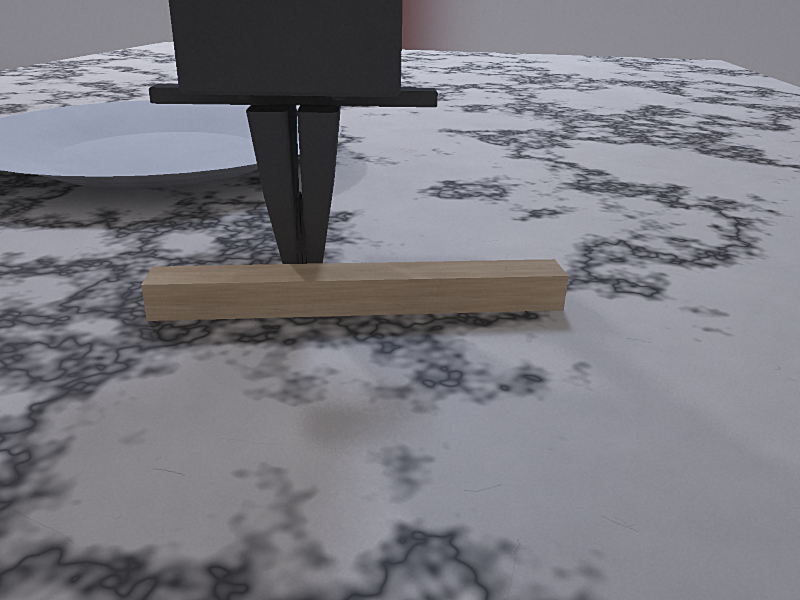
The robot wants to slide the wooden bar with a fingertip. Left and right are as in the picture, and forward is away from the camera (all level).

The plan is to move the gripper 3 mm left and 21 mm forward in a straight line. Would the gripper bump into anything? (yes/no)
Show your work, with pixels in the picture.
Path of the gripper's tip: [303, 265] to [303, 247]
Height above the table: 7 mm to 7 mm
Nothing is in the way.
Answer: no
